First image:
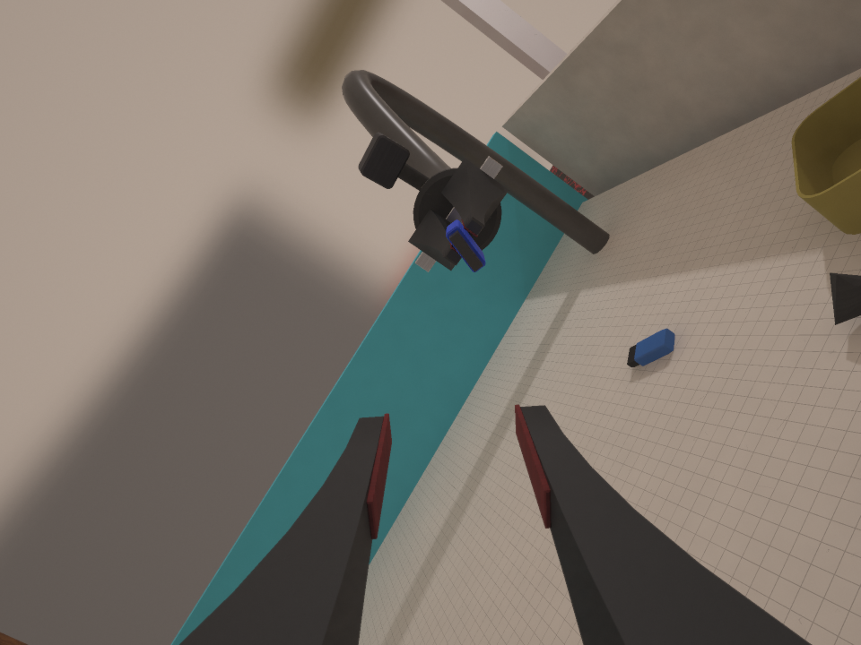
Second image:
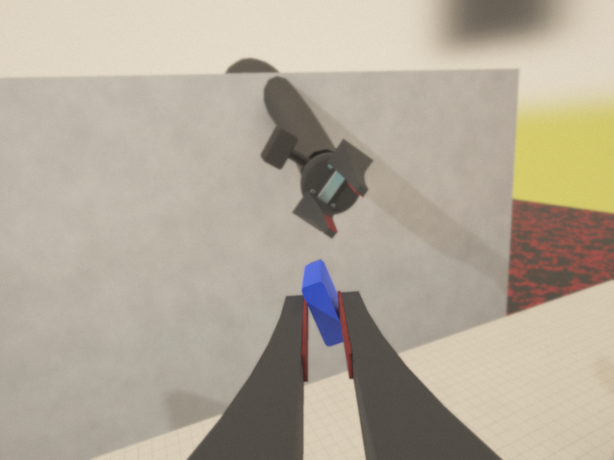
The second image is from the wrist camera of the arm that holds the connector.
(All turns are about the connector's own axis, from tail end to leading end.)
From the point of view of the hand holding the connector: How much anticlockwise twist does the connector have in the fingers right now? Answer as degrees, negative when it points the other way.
18

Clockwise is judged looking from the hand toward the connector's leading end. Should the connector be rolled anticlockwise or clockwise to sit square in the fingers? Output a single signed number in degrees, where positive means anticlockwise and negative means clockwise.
-18

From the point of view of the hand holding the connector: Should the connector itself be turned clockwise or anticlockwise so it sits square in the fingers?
clockwise

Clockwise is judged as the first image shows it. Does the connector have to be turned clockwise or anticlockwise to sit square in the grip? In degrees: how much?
anticlockwise, 18°
